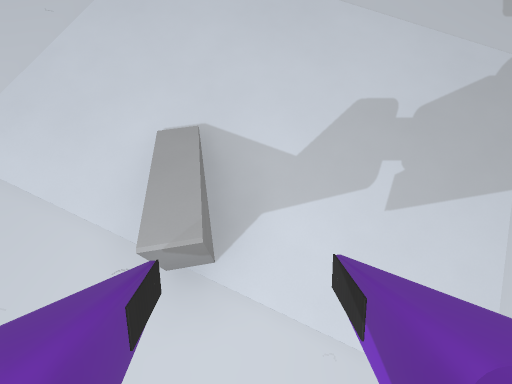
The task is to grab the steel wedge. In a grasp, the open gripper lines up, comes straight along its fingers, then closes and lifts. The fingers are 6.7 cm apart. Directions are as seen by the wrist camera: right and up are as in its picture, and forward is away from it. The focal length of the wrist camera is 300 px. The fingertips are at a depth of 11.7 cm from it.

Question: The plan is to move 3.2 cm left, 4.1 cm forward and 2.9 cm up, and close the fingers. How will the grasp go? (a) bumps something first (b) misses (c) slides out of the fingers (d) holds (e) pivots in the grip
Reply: d

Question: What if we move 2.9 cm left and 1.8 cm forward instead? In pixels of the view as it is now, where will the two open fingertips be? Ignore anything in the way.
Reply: [107, 265] and [257, 260]

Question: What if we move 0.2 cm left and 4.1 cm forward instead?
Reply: [181, 254] and [309, 250]
